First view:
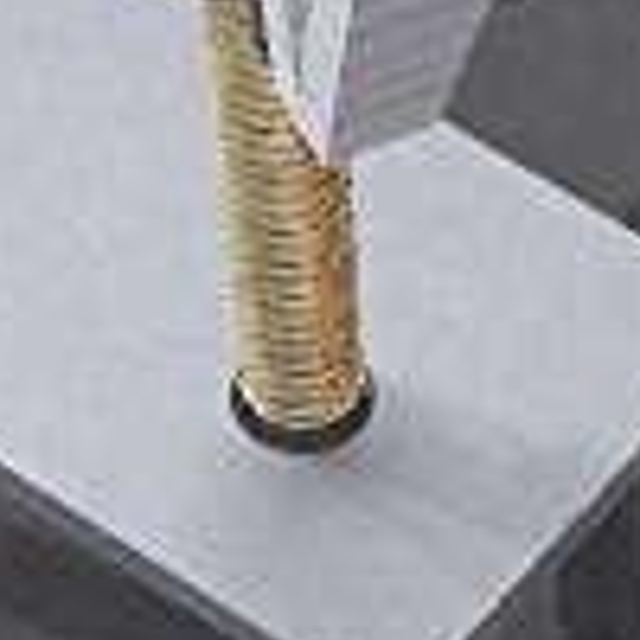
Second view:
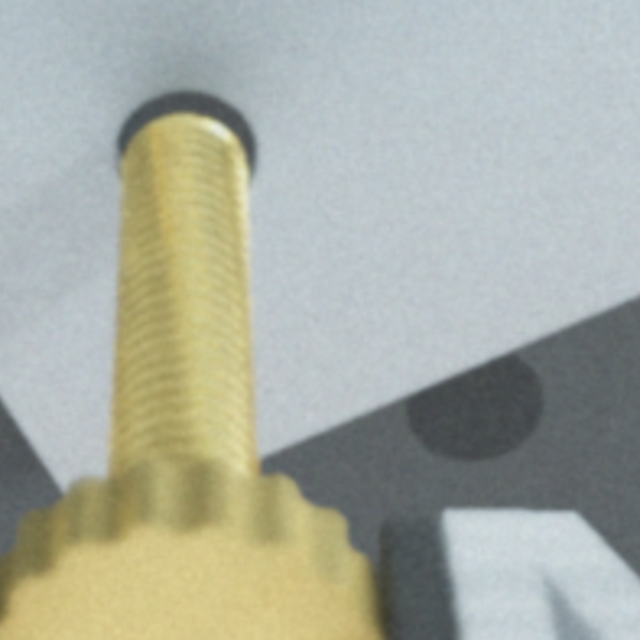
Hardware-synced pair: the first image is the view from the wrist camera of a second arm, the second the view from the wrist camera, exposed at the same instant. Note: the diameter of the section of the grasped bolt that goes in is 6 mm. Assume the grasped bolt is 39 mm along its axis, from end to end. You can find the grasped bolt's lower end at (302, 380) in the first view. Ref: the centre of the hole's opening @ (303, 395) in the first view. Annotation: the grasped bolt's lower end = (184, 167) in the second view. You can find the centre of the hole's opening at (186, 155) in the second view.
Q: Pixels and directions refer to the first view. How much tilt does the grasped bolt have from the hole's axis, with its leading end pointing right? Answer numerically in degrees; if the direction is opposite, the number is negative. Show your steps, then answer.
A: Leading end at (302, 380)
10 mm back along its center line: (291, 247)
If it were straight, that would be at (291, 246)
The difference has a component of 0.2 px right
At about 22.04 px/mm, that's 0.2 / 22.04 = 0.0 mm
Its tail end leans asin(0.0 / 10) = 0° that way
Final answer: 0
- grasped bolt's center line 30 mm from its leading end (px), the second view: (182, 543)
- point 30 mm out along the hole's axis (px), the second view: (187, 524)
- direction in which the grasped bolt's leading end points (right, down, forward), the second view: [0.00, -0.53, 0.85]
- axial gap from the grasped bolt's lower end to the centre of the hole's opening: 1.2 mm
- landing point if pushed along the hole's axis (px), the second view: (184, 155)
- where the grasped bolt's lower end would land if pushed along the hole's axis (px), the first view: (304, 396)
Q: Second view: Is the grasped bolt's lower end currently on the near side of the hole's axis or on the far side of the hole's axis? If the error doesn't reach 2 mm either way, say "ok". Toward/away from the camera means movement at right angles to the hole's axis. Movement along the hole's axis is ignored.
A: ok
